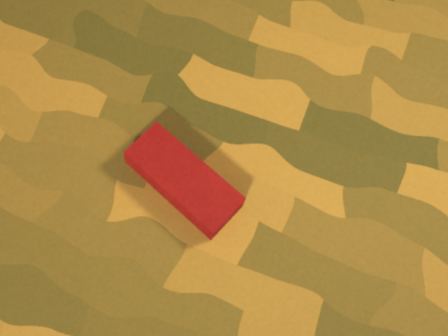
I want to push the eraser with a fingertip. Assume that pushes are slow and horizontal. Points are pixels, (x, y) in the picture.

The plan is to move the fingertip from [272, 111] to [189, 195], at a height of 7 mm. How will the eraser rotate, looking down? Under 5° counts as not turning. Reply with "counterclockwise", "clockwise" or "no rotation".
clockwise
